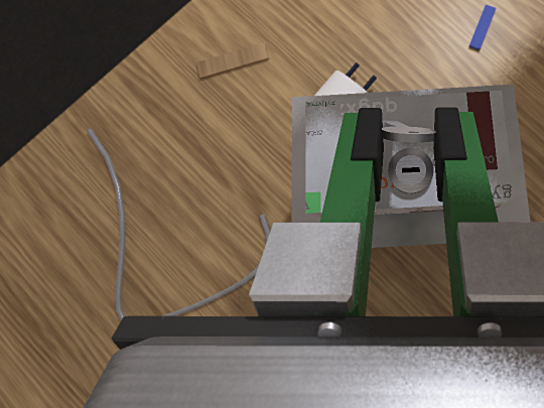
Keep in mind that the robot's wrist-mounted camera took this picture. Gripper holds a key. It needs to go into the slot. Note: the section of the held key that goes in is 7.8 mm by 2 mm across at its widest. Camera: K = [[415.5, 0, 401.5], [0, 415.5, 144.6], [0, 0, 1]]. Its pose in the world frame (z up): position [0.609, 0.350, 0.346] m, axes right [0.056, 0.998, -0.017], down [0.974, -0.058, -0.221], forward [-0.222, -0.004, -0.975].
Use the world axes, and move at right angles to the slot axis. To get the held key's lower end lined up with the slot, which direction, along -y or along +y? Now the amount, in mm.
+y, 9 mm

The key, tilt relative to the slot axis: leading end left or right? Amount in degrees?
left, 15.3°

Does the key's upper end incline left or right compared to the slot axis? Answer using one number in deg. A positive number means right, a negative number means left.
15.3

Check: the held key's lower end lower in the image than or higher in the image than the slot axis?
higher

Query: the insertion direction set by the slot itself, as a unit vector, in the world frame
[0.00, 0.00, -1.00]

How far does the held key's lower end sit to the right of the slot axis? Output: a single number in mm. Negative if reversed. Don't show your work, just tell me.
-10

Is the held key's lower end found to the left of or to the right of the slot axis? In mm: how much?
left, 10 mm

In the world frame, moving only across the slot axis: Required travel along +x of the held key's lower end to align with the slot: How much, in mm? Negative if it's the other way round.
22

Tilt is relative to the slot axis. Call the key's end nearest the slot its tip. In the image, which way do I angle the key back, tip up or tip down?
Tip down

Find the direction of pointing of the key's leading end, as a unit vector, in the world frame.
[-0.39, -0.24, -0.89]
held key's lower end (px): [387, 122]
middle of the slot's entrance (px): [410, 170]
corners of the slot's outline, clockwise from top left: [401, 168], [419, 167], [420, 172], [402, 173]
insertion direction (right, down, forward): [0.02, 0.22, 0.98]
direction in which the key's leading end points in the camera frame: [-0.25, -0.17, 0.95]
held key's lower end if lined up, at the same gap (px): [410, 169]
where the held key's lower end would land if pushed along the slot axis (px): [388, 123]
